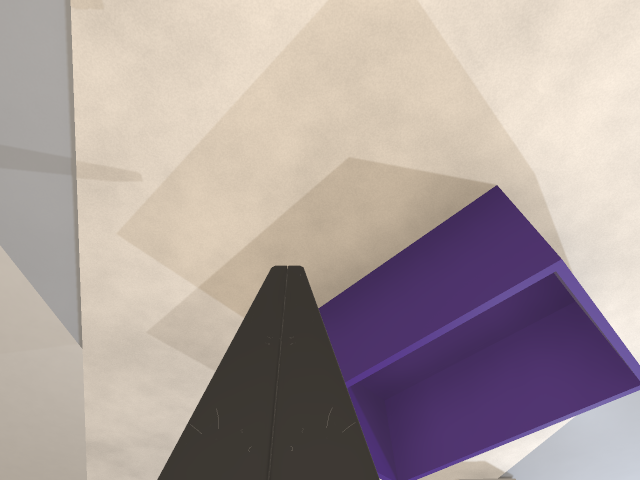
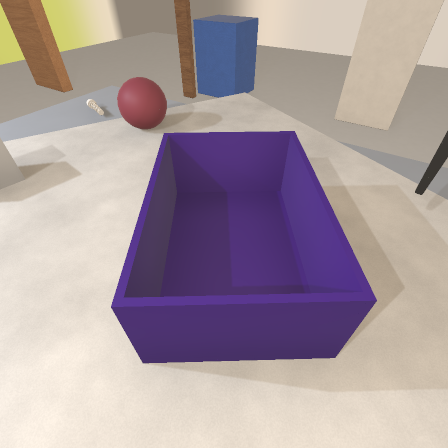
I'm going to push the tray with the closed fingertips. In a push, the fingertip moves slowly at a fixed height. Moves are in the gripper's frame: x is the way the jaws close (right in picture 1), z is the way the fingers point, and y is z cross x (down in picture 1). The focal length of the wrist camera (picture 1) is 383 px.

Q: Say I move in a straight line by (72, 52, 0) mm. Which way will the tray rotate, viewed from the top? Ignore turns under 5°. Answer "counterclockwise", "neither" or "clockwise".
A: clockwise

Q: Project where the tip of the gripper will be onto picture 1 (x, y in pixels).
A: (448, 355)

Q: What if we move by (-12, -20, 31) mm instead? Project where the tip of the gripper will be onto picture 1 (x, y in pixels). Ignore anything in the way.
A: (262, 185)

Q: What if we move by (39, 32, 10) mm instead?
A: (377, 310)
